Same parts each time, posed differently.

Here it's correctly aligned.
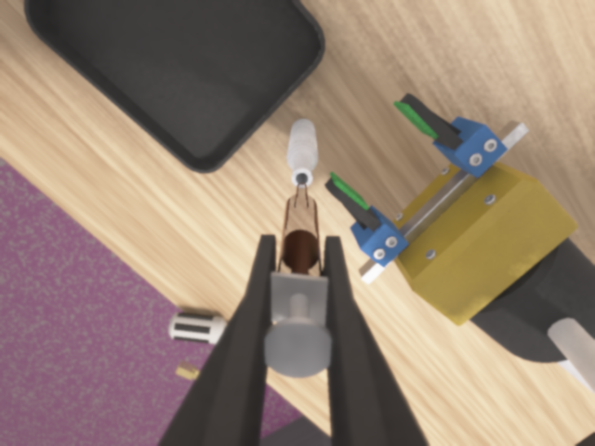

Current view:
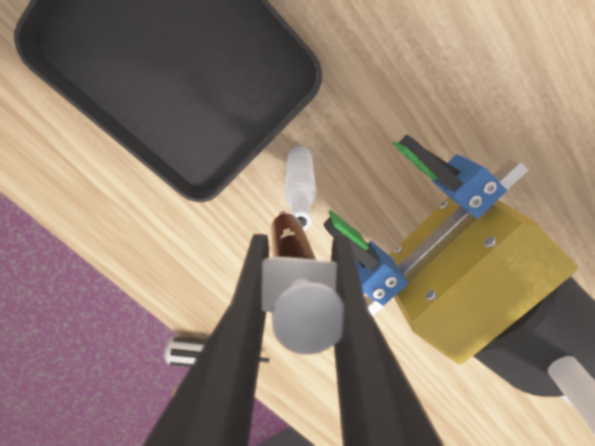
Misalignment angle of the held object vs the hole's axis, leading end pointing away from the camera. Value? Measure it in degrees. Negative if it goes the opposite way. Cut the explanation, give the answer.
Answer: 12.2
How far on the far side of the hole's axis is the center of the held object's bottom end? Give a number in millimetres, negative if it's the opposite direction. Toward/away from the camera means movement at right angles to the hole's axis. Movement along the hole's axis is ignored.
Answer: -3.4

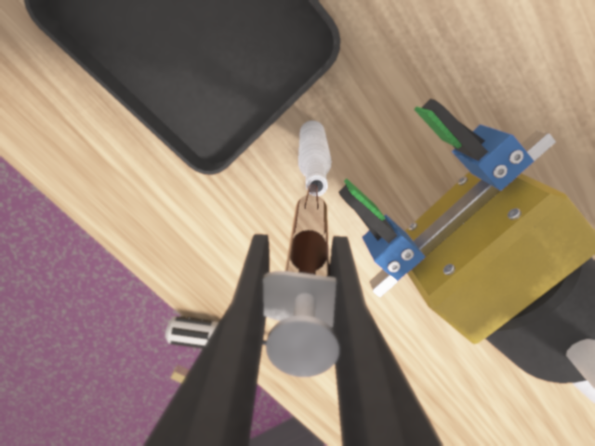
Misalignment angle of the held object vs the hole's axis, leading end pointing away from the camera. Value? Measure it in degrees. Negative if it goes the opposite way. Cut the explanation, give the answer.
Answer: 1.0
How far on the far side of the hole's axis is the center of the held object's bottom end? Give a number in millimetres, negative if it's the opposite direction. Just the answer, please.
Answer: 0.9
